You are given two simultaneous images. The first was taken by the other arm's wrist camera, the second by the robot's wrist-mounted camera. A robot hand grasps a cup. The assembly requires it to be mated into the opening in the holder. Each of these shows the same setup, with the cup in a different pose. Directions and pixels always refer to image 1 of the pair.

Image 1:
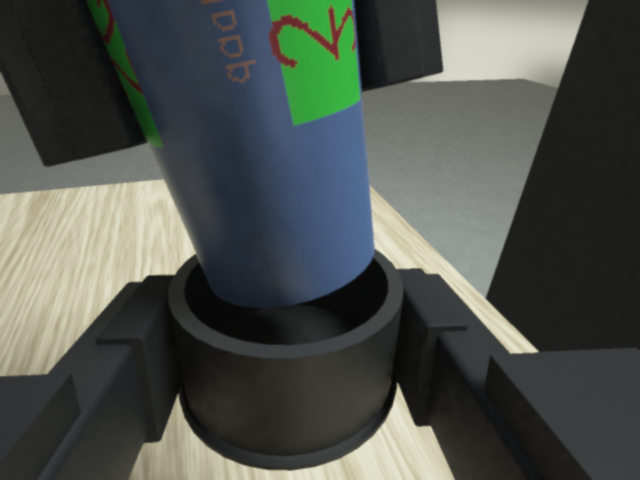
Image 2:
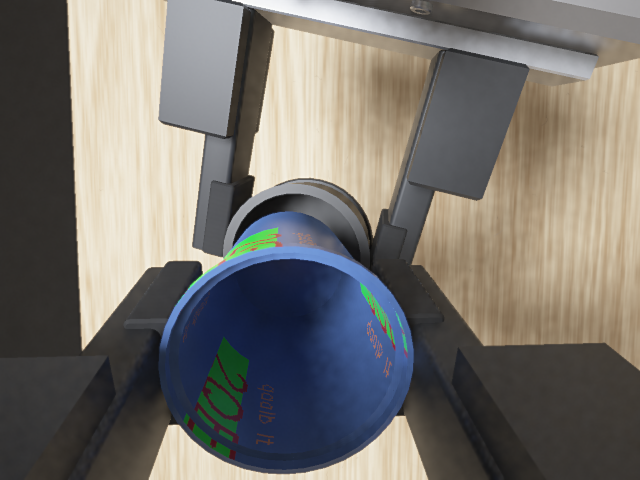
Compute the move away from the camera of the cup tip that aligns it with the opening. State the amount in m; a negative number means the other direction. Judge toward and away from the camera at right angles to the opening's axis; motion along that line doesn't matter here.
-0.0019

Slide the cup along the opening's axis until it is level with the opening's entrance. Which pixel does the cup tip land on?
x=291, y=271

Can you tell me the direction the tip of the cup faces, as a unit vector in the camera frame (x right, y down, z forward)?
[0.18, 0.88, 0.44]

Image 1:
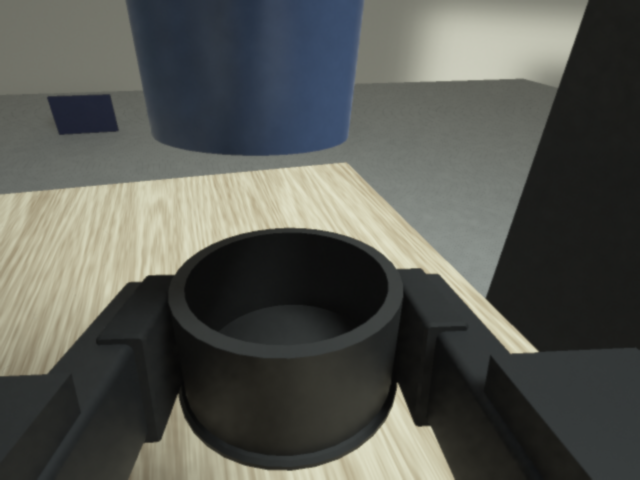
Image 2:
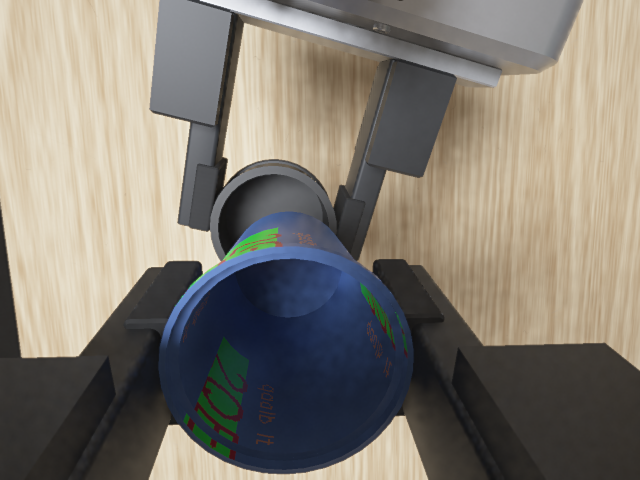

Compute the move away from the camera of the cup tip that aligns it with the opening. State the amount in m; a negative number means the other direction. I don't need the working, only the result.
-0.0044

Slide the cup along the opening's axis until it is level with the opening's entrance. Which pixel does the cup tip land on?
x=261, y=266

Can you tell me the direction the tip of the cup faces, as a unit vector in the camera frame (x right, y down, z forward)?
[-0.04, 0.89, 0.45]

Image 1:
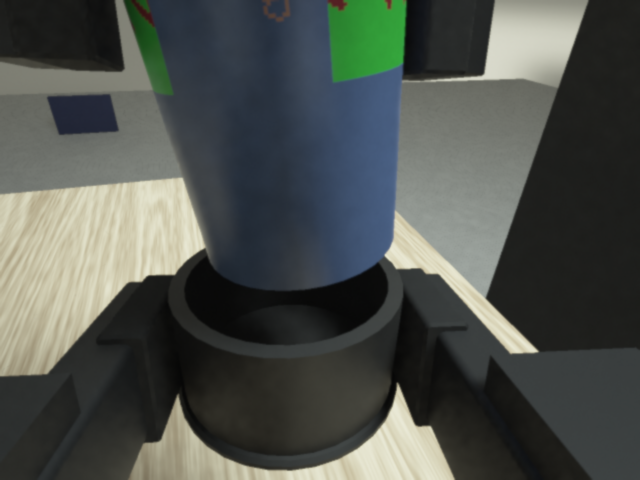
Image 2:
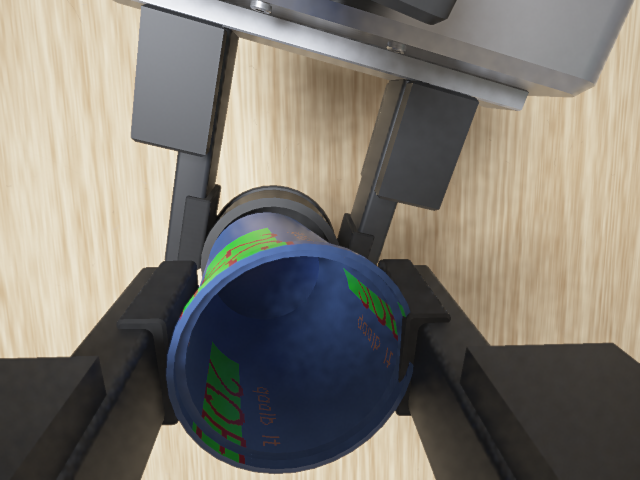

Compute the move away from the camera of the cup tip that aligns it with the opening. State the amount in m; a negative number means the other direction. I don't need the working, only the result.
0.0026

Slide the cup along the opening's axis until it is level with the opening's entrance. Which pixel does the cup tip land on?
x=301, y=283

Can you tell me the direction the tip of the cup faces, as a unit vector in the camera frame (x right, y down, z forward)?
[0.09, 0.87, 0.49]

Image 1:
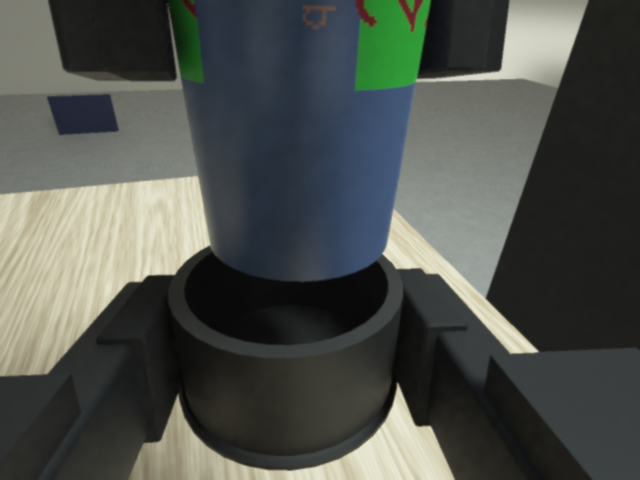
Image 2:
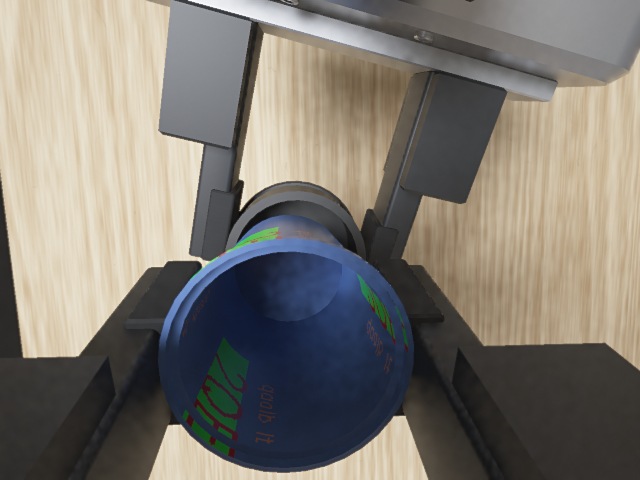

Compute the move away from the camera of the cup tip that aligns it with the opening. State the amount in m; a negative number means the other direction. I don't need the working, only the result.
-0.0005

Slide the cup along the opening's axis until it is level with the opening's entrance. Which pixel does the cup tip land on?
x=299, y=274

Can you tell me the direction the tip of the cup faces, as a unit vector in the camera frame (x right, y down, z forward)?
[-0.03, 0.88, 0.47]

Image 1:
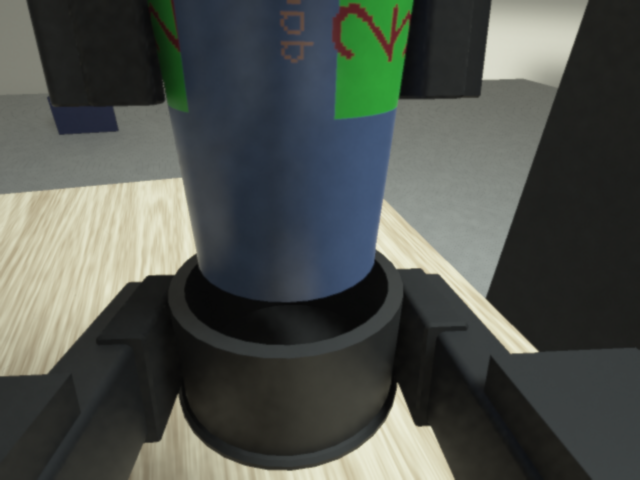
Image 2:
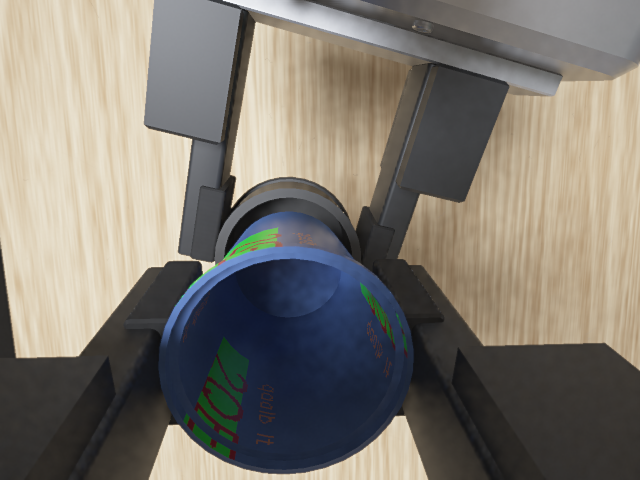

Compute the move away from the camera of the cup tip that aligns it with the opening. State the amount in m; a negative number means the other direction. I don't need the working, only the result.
0.0000

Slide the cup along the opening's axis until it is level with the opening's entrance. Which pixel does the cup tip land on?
x=288, y=276

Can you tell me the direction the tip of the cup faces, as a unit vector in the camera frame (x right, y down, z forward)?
[-0.02, 0.89, 0.46]

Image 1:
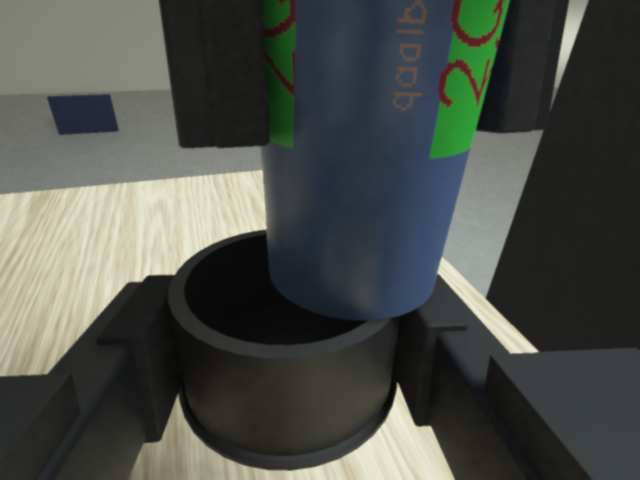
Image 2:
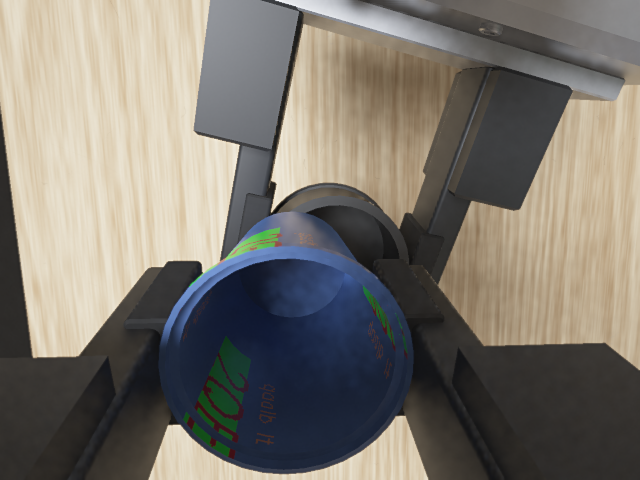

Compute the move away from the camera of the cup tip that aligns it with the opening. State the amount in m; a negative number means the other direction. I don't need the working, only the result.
-0.0026

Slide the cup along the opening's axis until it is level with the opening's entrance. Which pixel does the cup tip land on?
x=351, y=270

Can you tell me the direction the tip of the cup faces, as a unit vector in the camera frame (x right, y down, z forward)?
[-0.04, 0.89, 0.45]
